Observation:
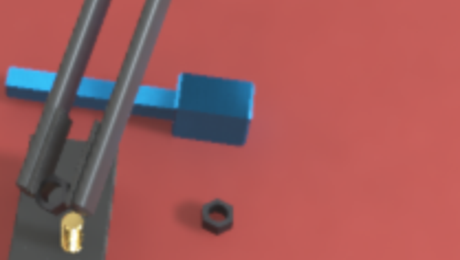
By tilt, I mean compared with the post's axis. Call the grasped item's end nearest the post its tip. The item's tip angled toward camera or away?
away

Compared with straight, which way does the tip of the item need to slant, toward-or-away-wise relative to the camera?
Toward the camera

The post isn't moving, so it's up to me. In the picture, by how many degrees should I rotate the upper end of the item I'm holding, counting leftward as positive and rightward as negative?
-25°

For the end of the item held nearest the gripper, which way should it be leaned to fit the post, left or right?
right

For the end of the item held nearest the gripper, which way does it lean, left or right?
left

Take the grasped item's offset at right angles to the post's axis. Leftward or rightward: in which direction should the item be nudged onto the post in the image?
Rightward
